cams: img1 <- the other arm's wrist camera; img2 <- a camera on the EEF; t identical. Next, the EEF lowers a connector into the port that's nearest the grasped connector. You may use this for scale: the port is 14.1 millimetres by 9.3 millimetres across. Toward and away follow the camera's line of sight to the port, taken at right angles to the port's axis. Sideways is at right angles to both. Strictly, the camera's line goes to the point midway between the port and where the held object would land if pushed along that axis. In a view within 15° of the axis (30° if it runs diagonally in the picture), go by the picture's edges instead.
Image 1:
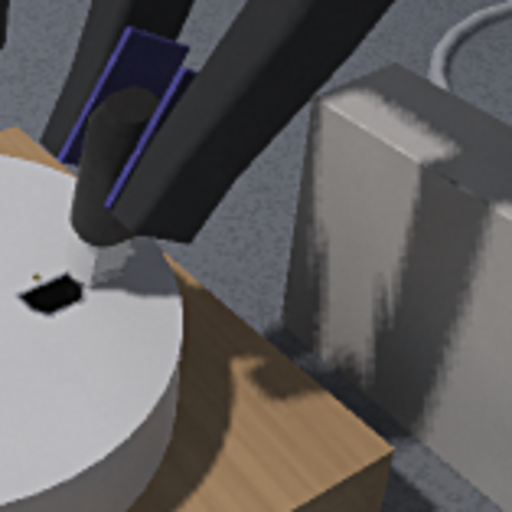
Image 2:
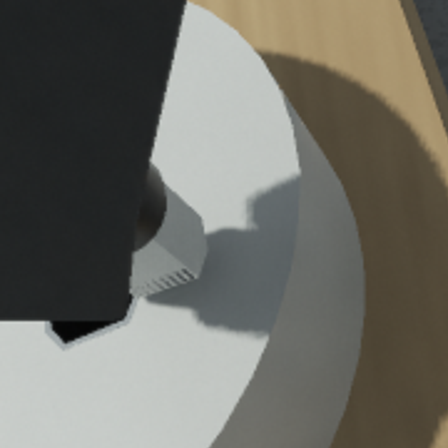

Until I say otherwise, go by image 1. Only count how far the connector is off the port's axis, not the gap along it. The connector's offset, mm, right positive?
9.9 mm
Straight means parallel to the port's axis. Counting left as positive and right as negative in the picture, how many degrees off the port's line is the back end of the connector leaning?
-7°
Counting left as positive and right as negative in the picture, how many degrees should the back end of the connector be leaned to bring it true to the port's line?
7°
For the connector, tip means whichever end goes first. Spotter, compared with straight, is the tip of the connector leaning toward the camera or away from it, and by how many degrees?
Away from the camera, 10°
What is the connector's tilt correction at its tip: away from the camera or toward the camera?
The tip needs 10° toward the camera.
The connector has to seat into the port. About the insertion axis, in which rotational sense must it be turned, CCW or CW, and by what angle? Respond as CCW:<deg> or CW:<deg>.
CCW:4
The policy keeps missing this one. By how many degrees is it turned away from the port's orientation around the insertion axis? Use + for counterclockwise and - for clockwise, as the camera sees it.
-4°
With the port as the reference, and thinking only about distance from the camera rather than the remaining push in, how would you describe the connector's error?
Further from the camera than the target
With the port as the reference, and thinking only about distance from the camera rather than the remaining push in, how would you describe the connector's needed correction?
Closer to the camera
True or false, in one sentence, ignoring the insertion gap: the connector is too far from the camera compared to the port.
True, it is too far from the camera.
